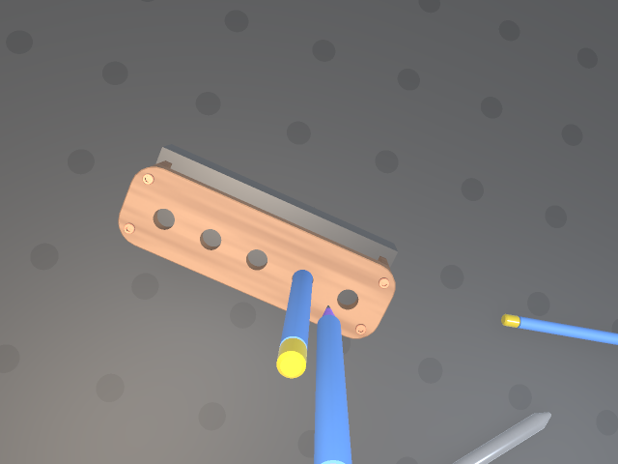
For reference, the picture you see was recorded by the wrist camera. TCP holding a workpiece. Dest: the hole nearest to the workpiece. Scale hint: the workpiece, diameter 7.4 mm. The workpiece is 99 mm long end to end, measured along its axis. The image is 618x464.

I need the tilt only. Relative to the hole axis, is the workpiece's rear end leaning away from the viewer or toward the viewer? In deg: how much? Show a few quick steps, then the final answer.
Leading end at (328, 306)
50 mm back along its center line: (330, 376)
If it were straight, that would be at (328, 376)
The difference has a component of 0.2 px away from the viewer
At about 3.61 px/mm, that's 0.2 / 3.61 = 0.1 mm
Its rear end leans asin(0.1 / 50) = 0° that way
Answer: 0°

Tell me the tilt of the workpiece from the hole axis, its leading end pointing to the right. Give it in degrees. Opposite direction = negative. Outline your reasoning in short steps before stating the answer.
Leading end at (328, 306)
50 mm back along its center line: (330, 376)
If it were straight, that would be at (328, 376)
The difference has a component of 1.4 px to the right
At about 3.93 px/mm, that's 1.4 / 3.93 = 0.4 mm
Its rear end leans asin(0.4 / 50) = 0° that way
Answer: 0

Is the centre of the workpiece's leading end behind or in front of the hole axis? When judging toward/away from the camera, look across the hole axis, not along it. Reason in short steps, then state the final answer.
Leading end at (328, 306), hole at (347, 299)
Gap along the axis ≈ 15.3 mm
Pushed straight in, it lands at (328, 291)
Its miss has a component of 9.2 px toward the viewer
Scale that way ≈ 2.59 px/mm
Offset = 9.2 / 2.59 = 3.6 mm
Answer: in front
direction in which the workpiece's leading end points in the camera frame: [0.03, -0.22, 0.97]
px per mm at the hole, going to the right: 2.7
